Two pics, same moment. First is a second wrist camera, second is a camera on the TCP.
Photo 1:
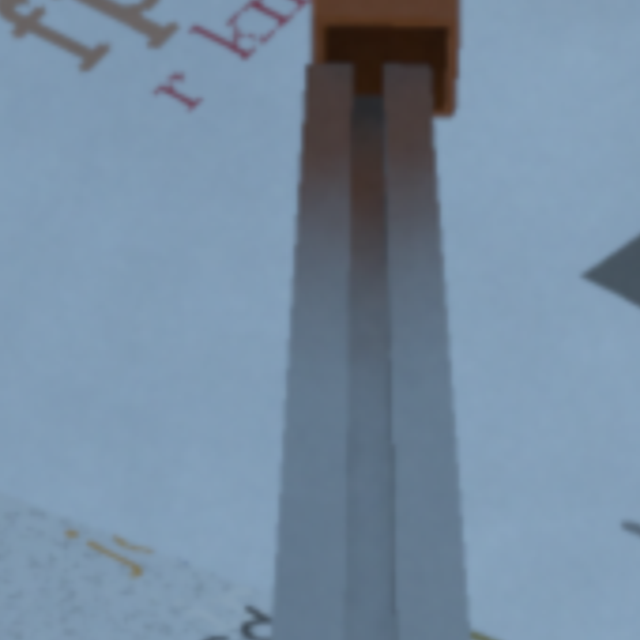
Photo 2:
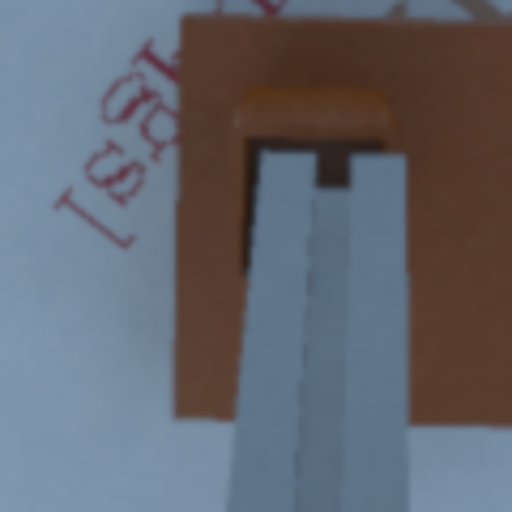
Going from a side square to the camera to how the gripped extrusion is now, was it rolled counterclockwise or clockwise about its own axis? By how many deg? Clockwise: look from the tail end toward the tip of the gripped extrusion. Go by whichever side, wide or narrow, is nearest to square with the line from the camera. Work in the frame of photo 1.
clockwise, 1°
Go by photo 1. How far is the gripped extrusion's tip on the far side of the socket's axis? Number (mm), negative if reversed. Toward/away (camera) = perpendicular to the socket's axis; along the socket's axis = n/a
0.3
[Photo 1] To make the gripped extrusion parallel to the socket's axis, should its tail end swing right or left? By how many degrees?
left, 1°
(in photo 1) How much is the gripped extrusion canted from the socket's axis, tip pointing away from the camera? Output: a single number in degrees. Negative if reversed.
22
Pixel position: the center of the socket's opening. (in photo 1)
[384, 68]
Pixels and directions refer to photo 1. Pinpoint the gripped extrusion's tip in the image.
[366, 120]
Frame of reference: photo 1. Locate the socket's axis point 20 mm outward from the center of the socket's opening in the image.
[382, 192]
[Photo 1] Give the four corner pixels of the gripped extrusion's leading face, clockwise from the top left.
[305, 63], [429, 65], [426, 175], [305, 173]
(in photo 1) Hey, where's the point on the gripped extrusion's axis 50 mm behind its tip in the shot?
[367, 342]
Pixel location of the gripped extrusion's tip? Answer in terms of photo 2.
[332, 216]
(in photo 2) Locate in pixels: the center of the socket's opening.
[312, 208]
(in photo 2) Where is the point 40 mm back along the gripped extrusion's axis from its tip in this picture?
[322, 435]
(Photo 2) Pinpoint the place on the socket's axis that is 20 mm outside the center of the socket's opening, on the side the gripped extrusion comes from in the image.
[312, 234]
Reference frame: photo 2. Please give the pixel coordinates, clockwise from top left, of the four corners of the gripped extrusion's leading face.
[262, 152], [405, 156], [399, 278], [261, 273]
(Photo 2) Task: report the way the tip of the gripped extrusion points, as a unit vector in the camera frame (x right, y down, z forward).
[0.03, -0.50, 0.87]
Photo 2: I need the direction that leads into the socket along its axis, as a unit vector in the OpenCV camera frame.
[0.01, -0.13, 0.99]
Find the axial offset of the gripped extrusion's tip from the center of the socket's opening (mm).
8.4 mm
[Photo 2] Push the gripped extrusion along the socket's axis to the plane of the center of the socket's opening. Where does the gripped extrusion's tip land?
[331, 205]
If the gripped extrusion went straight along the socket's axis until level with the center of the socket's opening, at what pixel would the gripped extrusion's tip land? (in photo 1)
[368, 69]
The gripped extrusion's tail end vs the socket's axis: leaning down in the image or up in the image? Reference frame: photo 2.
down
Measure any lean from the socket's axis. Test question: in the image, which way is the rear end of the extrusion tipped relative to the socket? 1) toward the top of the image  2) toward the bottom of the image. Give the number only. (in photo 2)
2
